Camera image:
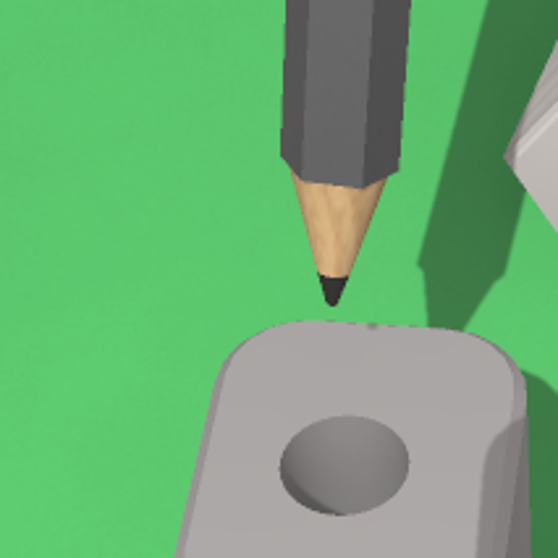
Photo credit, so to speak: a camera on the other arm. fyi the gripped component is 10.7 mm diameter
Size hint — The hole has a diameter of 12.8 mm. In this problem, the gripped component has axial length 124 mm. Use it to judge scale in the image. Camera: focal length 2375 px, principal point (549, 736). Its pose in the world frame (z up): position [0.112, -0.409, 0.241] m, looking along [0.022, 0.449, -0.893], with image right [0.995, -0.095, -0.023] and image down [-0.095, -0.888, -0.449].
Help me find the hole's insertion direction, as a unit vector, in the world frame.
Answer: [-0.02, -0.12, -0.99]
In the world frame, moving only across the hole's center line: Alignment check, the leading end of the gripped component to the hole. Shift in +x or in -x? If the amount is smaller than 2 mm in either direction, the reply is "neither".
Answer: neither
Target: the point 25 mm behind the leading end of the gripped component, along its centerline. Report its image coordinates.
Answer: (346, 42)
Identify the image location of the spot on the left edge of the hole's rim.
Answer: (279, 472)
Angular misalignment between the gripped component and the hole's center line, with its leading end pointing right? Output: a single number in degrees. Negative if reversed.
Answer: -9
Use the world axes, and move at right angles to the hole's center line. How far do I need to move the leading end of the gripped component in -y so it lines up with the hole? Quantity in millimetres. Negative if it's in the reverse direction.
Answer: 3.8
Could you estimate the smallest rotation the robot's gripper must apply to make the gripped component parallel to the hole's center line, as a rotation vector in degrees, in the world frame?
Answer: [18, -8, 1]
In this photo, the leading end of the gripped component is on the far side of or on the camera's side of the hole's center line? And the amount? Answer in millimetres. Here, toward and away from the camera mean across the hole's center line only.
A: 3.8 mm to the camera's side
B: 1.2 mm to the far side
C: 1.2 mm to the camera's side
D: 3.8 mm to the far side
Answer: D
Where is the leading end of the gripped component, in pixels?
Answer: (332, 303)
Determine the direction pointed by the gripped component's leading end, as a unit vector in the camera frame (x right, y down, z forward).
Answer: [-0.10, 0.79, 0.61]
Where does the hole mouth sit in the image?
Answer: (344, 464)
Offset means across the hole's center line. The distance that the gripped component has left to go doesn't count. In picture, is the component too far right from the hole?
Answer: Yes
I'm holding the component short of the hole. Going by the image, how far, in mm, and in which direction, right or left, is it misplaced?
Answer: 0.7 mm, right
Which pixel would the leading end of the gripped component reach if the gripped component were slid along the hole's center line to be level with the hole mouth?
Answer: (348, 435)
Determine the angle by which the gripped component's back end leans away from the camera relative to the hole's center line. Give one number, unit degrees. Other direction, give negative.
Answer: 18
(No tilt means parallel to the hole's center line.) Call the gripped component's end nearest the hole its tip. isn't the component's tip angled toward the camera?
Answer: yes
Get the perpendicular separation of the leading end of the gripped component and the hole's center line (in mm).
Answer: 3.8 mm
